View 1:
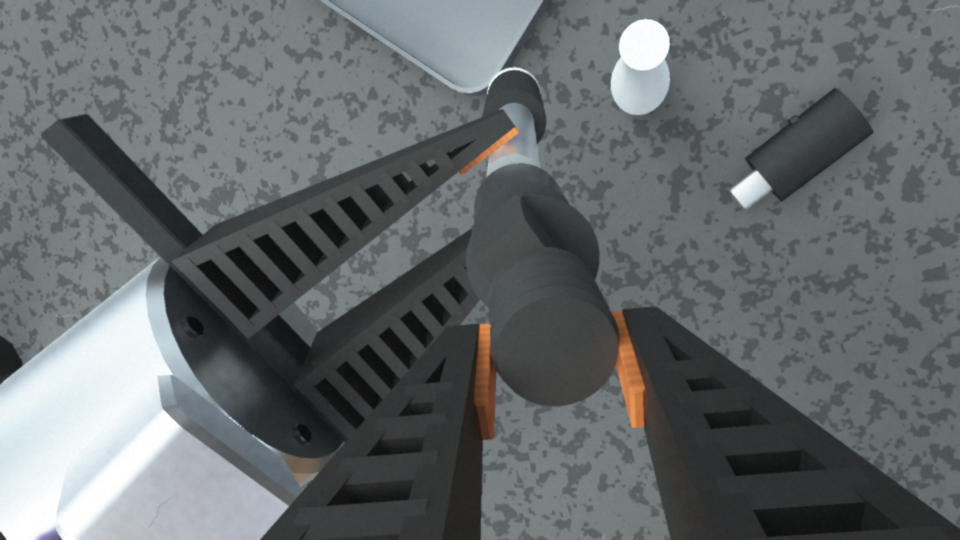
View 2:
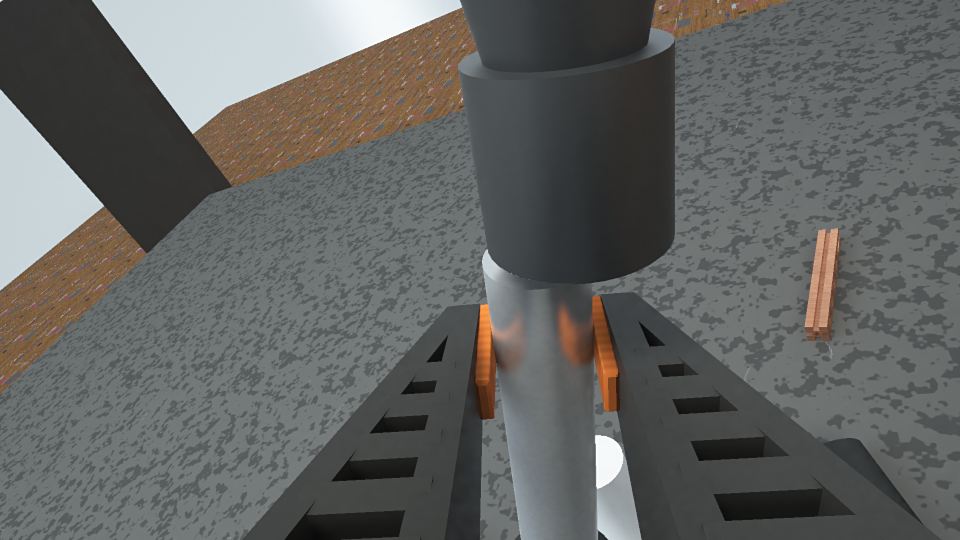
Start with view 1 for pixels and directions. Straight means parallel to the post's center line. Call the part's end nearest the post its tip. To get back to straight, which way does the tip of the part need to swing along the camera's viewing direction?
Toward the camera

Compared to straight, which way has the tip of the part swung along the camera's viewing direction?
Away from the camera

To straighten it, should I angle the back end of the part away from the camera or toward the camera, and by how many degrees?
Away from the camera, 5 degrees

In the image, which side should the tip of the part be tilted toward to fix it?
Right

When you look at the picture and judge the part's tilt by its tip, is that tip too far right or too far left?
The tip is too far left.

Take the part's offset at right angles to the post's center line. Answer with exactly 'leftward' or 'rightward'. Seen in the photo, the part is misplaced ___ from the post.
rightward

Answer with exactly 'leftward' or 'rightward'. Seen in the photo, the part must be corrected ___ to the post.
leftward

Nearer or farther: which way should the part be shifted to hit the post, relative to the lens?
Nearer

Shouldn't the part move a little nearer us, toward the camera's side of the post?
Yes

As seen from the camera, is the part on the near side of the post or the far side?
far
